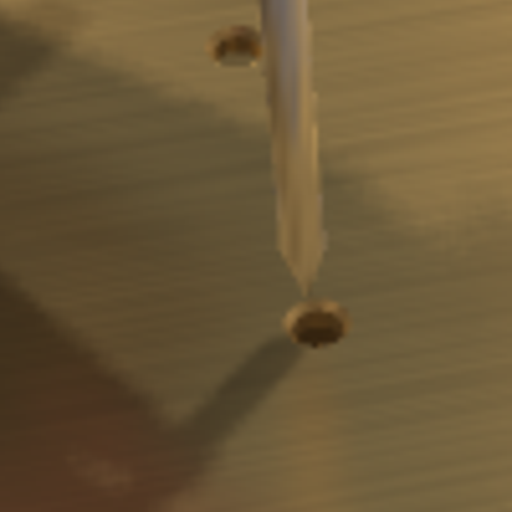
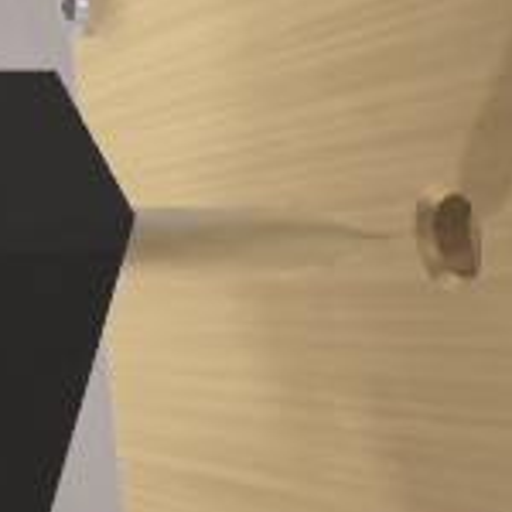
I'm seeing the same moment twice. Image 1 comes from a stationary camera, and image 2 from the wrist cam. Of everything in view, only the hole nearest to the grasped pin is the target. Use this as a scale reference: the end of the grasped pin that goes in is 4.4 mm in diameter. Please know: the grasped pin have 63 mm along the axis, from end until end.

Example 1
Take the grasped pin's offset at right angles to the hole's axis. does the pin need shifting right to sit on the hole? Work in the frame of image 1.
yes

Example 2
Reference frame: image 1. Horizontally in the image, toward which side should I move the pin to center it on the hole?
The right.

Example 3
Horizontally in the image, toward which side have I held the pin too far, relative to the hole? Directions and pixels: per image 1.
The left.
